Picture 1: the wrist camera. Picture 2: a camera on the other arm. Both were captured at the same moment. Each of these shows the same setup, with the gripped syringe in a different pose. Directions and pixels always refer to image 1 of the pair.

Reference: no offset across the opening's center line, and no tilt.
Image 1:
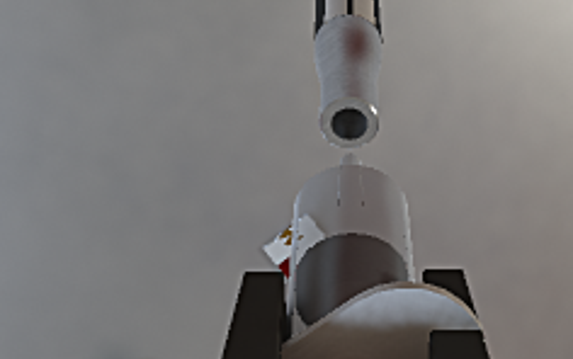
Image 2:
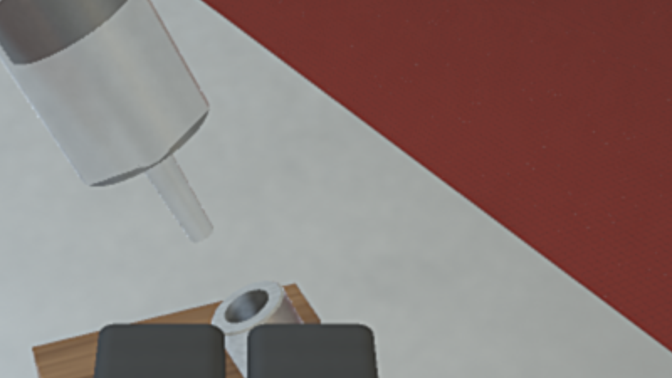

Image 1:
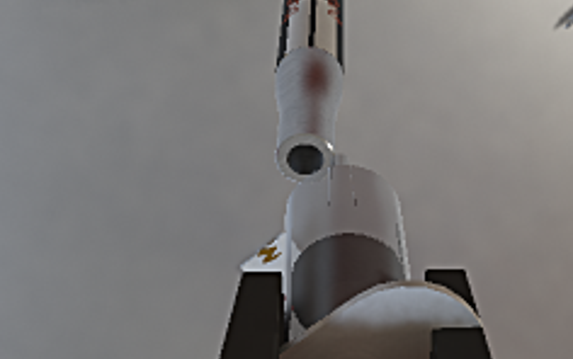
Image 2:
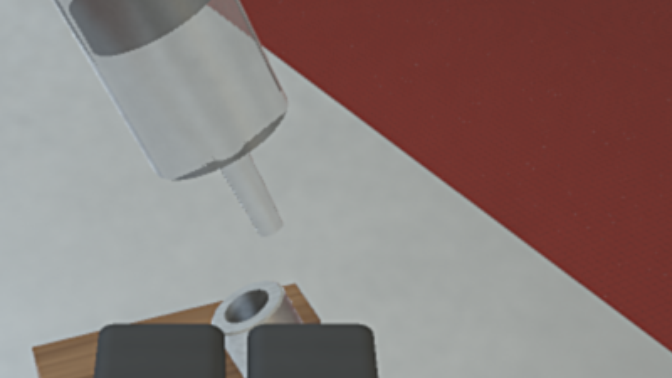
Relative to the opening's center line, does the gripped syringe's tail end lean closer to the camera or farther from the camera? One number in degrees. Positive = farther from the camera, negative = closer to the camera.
0

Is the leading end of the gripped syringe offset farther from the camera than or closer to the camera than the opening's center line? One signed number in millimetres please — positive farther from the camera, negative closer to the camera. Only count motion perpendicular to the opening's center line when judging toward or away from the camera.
-7

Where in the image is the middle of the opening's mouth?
[305, 159]

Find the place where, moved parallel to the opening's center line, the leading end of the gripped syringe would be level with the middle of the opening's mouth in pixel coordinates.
[339, 133]

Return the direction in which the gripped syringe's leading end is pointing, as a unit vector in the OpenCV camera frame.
[-0.04, -0.59, 0.80]

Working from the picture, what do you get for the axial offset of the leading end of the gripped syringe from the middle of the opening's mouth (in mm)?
11

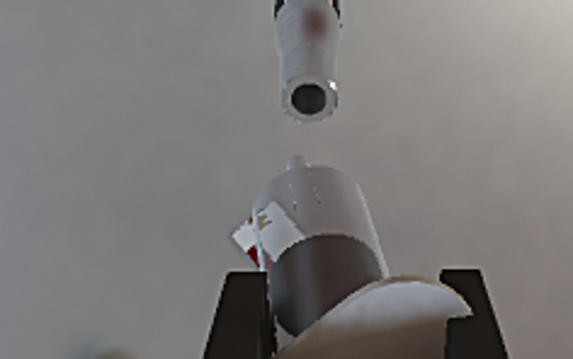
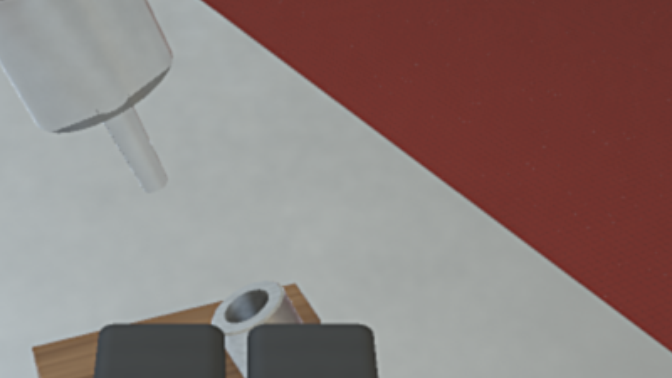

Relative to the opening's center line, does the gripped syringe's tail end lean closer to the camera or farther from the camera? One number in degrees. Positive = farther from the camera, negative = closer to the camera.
0

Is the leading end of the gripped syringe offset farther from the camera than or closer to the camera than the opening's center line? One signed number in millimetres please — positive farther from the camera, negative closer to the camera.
1

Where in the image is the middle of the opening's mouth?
[309, 99]

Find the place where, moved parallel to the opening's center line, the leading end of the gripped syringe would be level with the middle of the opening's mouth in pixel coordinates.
[297, 102]

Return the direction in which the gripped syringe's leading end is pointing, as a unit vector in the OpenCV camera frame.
[-0.17, -0.59, 0.79]

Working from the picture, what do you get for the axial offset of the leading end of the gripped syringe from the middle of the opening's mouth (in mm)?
25
